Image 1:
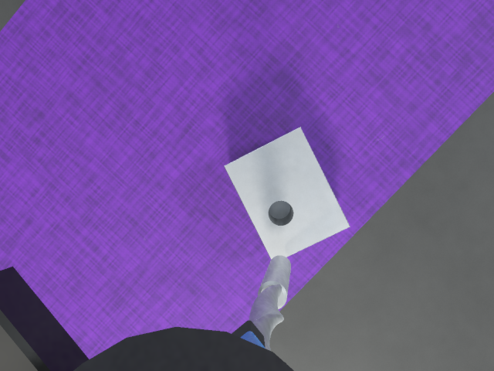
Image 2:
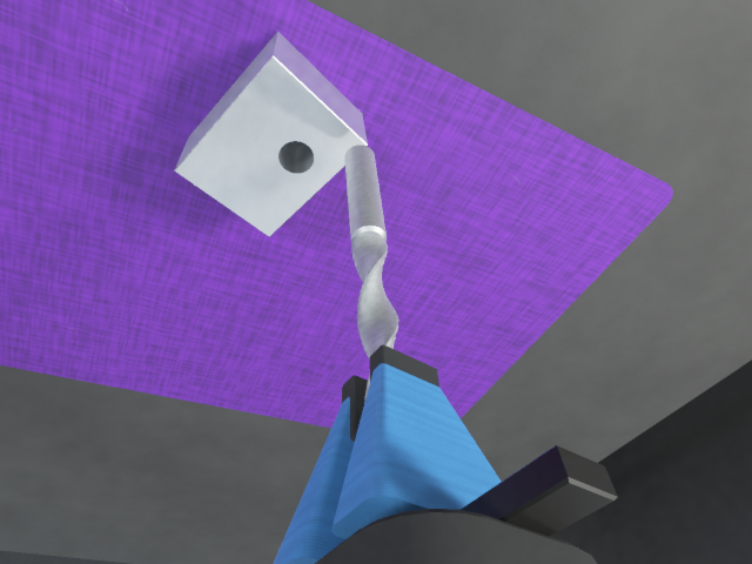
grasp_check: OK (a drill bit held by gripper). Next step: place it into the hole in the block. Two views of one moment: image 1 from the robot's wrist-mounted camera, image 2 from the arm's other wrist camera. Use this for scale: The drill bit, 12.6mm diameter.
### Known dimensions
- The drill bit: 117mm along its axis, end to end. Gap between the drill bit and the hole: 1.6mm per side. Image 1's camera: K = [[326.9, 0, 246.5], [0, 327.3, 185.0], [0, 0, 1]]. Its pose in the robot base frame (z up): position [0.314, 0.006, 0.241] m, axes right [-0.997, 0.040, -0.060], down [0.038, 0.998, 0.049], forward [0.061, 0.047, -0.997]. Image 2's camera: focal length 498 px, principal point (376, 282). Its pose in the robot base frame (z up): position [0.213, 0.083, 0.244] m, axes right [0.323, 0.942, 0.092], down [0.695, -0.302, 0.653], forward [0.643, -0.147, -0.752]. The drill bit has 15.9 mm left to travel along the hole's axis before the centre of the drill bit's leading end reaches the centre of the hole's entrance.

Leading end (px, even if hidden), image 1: (280, 265)
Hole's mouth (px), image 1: (280, 213)
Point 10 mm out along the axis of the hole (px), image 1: (281, 215)
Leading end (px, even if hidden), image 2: (359, 156)
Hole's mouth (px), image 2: (296, 157)
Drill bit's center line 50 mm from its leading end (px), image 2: (368, 236)
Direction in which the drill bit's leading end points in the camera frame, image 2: [-0.09, -0.74, 0.67]
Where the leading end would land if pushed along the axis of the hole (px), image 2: (357, 139)
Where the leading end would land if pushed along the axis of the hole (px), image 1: (279, 258)
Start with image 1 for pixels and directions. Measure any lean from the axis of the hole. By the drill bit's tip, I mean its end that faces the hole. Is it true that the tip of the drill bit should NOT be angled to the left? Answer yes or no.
no
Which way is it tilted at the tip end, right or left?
right
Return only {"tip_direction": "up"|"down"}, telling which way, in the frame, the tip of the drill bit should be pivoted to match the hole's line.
{"tip_direction": "up"}
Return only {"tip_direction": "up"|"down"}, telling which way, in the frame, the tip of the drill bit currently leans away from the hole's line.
{"tip_direction": "down"}
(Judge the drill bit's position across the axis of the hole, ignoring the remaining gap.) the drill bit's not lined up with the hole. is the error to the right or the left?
to the left
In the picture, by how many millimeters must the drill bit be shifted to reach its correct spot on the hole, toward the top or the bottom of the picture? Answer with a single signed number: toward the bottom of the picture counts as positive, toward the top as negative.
-28.5 mm
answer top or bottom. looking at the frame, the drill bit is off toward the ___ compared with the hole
bottom
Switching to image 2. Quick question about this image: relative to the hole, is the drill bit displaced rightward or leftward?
It's displaced rightward.
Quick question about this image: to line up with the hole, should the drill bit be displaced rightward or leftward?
It should be displaced leftward.
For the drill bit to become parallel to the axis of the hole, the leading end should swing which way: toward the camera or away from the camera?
Away
